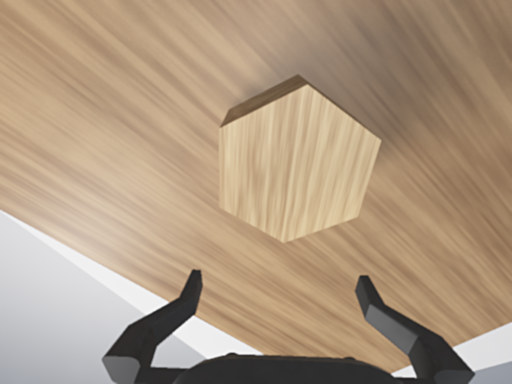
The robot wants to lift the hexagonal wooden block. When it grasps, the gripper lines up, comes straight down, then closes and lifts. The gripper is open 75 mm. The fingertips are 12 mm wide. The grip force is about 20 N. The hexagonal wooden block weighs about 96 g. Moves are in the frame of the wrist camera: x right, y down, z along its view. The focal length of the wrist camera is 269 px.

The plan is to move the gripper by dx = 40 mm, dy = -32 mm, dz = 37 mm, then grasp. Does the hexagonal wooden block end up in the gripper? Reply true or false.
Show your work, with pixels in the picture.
Open fingertips: [277, 208] and [398, 211]
Their height above the table: 11 mm
Way in: a finger hits the hexagonal wooden block at [272, 224].
Answer: false
